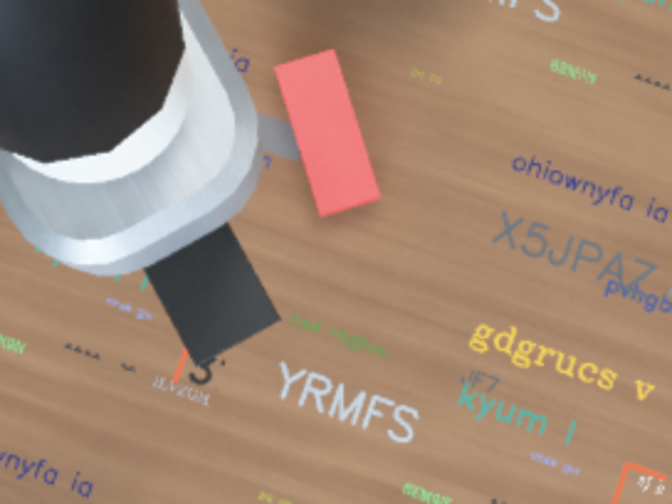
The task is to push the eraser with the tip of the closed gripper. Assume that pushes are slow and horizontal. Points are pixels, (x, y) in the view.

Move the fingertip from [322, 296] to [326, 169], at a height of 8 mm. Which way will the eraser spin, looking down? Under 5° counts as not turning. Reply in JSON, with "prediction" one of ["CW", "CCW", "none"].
{"prediction": "none"}
